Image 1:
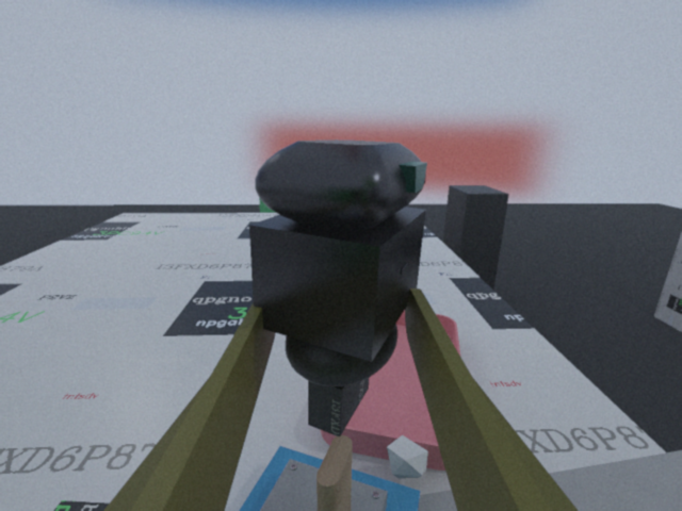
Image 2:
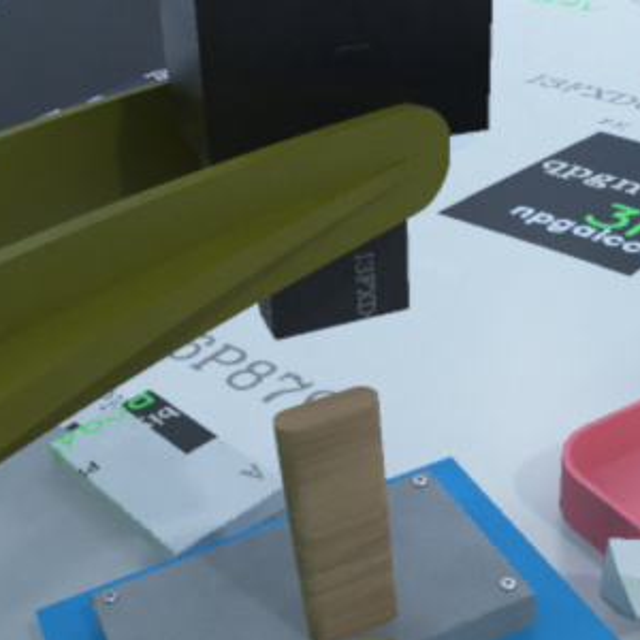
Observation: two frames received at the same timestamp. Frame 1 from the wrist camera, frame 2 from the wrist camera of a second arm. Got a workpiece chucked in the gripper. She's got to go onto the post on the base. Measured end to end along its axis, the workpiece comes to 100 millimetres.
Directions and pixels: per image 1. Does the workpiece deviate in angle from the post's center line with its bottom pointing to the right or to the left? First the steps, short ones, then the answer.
Bottom at (340, 405)
50 mm back along its center line: (345, 290)
If it were straight, that would be at (341, 290)
The difference has a component of 4.0 px to the right
At about 2.84 px/mm, that's 4.0 / 2.84 = 1.4 mm
Its rear end leans asin(1.4 / 50) = 2° that way, so its bottom points to the left
=> left

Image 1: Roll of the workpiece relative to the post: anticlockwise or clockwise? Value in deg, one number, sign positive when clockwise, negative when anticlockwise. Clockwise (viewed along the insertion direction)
+5

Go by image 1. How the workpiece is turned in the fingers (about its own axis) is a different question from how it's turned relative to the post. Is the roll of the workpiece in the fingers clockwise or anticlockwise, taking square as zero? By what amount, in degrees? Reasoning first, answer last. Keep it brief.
Across its bottom, its midline runs from (325, 399) to (355, 410)
Square in the fingers, that would run from (323, 404) to (357, 405)
So it's rolled about 25° clockwise
=> 25° clockwise

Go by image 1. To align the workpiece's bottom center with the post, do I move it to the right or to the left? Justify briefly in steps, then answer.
Bottom at (340, 405), post at (335, 458)
Gap along the axis ≈ 24.2 mm
Pushed straight on, it lands at (339, 451)
Its miss has a component of 4.6 px to the right
Scale that way ≈ 2.41 px/mm
Offset = 4.6 / 2.41 = 1.9 mm
=> left

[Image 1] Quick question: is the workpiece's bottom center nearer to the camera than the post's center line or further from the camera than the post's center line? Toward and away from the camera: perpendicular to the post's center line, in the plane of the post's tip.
further

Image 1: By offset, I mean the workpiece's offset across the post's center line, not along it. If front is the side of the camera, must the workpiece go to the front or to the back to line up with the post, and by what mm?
To the front, 3.5 mm.
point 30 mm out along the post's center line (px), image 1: (335, 399)
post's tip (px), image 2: (326, 407)
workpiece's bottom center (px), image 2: (334, 310)
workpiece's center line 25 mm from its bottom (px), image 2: (326, 203)
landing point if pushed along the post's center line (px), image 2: (343, 403)
